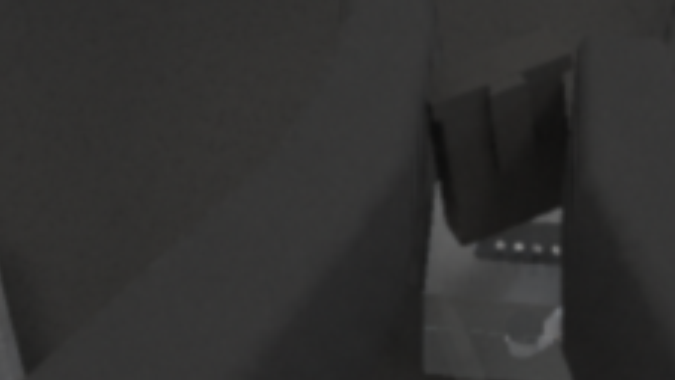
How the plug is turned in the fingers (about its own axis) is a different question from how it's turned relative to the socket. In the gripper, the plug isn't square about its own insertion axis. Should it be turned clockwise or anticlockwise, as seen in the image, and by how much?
clockwise, 29°
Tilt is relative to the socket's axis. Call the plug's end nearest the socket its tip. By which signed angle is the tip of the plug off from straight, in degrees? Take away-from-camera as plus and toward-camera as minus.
-18°
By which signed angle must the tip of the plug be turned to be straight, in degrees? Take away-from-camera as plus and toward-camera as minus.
+18°
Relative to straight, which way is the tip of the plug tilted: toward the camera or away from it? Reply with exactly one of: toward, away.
toward
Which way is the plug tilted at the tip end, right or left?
Right
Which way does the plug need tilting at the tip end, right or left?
Left
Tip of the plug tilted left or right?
Right
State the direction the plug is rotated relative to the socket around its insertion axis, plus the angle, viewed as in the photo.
counterclockwise, 30°
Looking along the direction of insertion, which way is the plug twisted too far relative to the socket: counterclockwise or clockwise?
counterclockwise
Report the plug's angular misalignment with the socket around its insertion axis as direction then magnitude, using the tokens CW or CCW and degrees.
CCW 30
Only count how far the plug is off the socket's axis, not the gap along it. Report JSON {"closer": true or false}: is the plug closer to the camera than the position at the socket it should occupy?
{"closer": true}
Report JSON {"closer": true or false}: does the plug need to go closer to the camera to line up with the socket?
{"closer": false}
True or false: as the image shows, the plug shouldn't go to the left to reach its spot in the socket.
True
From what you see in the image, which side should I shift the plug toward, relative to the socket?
The right
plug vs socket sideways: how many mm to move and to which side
3.3 mm, right
